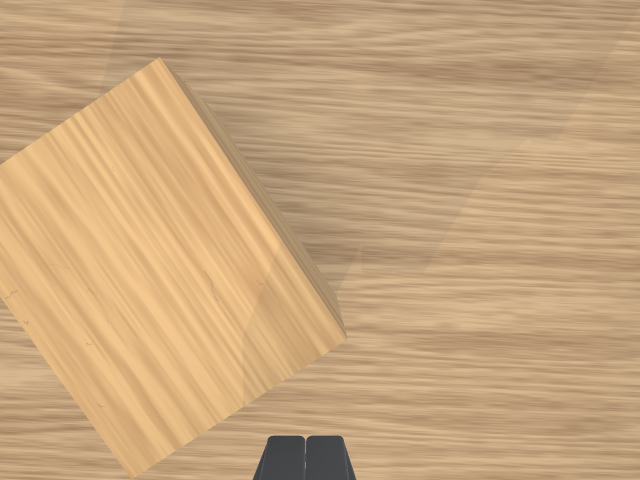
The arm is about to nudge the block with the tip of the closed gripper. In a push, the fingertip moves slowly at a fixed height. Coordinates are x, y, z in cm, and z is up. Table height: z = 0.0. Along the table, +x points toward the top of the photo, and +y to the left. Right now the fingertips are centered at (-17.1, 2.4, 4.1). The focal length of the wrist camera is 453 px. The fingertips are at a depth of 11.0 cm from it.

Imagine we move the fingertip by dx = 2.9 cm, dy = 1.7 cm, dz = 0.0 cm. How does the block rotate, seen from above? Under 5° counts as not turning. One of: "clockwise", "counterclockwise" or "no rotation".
no rotation

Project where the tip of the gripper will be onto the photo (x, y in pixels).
(231, 361)
